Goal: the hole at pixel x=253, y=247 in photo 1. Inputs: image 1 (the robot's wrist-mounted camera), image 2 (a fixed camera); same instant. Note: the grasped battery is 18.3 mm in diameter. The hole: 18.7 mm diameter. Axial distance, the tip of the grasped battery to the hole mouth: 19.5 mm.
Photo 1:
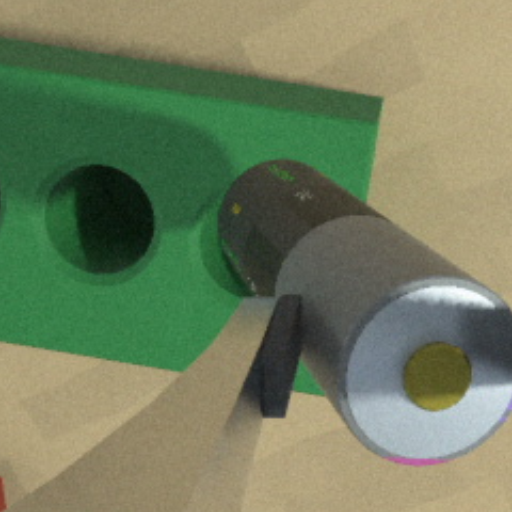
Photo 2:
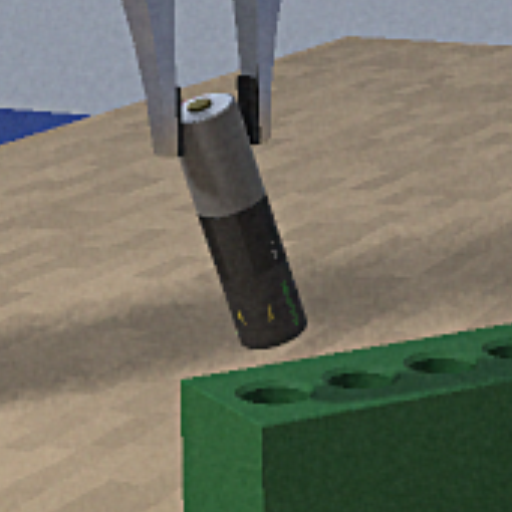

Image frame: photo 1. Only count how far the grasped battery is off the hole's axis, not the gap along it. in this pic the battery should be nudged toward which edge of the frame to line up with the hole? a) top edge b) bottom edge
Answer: b
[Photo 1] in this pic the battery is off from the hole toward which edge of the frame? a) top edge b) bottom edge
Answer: a
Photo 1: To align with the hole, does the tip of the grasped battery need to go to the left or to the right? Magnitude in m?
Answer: Left, 0.0065 m
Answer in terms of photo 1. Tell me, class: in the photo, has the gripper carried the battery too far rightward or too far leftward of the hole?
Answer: It has carried it too far rightward.
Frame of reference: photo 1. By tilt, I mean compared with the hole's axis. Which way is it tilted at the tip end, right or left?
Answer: left
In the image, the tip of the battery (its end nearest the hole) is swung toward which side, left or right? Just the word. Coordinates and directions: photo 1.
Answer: left
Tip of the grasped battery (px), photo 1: [279, 221]
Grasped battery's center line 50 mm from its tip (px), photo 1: [383, 324]
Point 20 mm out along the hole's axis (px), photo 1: [235, 277]
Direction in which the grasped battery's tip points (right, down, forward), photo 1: [-0.24, -0.28, 0.93]
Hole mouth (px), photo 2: [275, 391]
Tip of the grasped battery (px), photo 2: [274, 332]
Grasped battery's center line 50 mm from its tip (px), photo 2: [217, 161]
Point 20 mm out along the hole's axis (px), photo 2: [274, 319]
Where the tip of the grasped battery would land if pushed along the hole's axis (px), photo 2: [275, 404]
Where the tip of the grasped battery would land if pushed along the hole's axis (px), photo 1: [293, 197]
